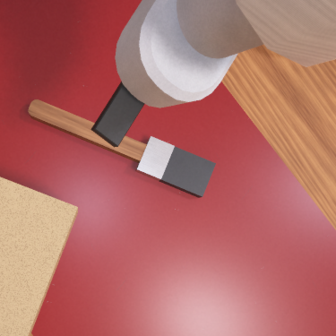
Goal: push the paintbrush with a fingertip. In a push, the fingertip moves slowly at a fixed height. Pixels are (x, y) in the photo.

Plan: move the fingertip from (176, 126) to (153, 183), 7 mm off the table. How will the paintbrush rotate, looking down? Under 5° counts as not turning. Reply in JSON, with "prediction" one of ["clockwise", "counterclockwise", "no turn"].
{"prediction": "clockwise"}

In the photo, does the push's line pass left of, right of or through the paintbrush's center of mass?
Right of it
